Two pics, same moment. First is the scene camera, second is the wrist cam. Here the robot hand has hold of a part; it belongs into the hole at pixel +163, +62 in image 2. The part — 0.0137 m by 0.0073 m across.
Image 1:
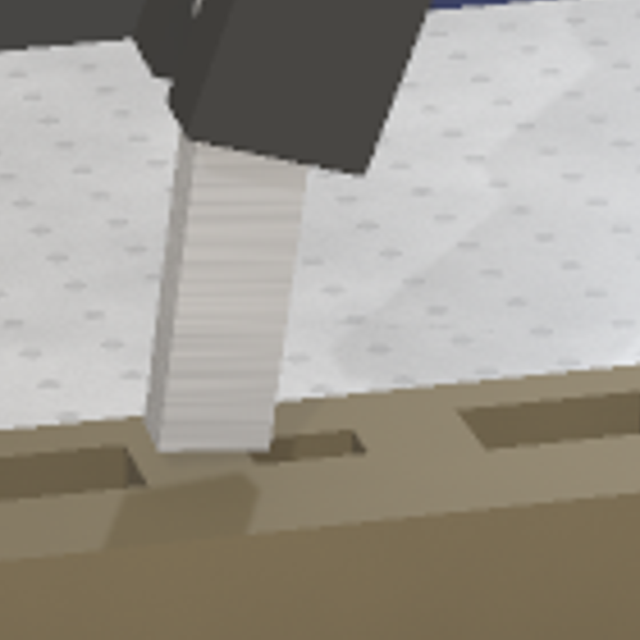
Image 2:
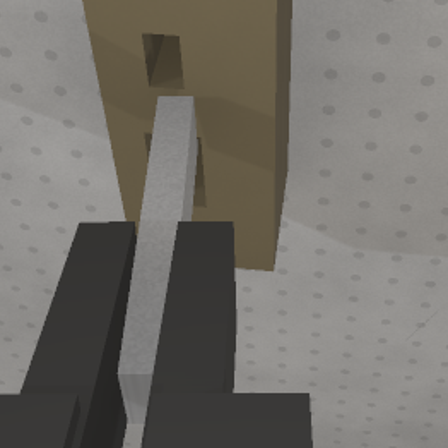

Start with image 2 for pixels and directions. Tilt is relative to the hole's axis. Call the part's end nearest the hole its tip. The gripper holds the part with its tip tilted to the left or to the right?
The tip is tilted to the left.
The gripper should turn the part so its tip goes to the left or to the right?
So the tip goes to the right.
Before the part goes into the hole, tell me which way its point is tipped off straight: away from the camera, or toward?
Away
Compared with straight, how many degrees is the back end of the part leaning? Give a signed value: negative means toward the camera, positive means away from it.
-7°
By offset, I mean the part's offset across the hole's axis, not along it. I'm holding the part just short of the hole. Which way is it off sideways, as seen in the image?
Right.
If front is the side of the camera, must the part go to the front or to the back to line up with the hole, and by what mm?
To the front, 11 mm.
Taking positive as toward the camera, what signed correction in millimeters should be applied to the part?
+11 mm
